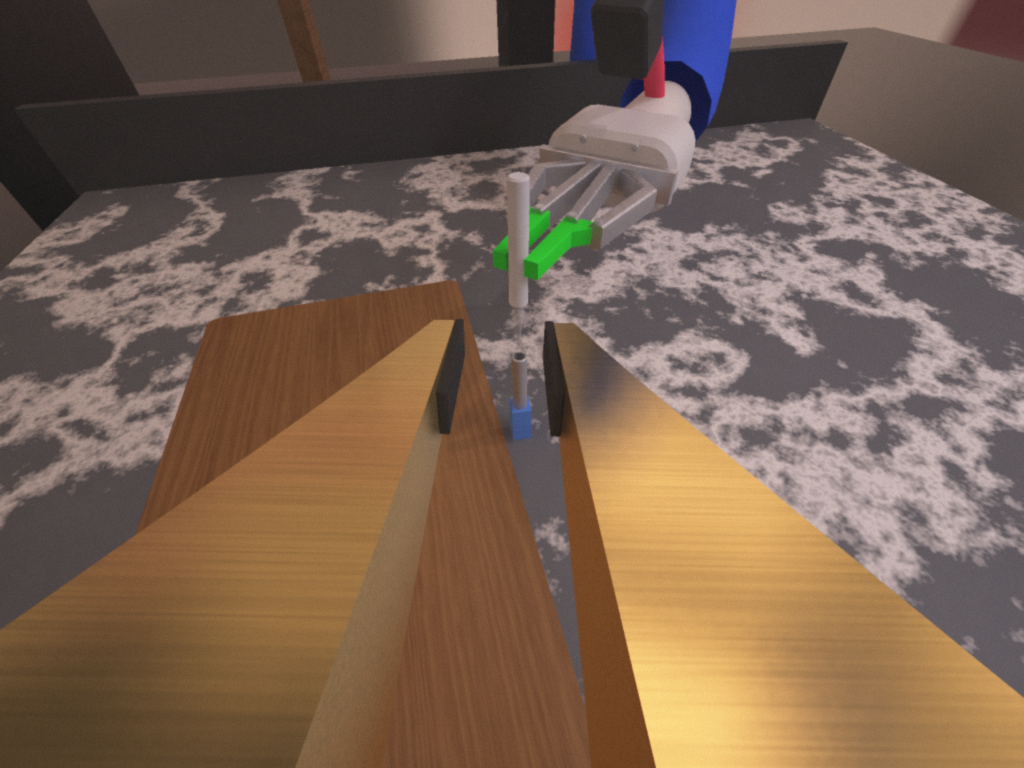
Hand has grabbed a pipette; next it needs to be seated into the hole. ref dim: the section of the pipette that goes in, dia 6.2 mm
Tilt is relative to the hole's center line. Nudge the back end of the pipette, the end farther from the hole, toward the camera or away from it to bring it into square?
Toward the camera
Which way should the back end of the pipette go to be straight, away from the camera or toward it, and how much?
Toward the camera, 2 degrees.
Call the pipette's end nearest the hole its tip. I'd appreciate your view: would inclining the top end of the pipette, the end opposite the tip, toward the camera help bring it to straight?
Yes
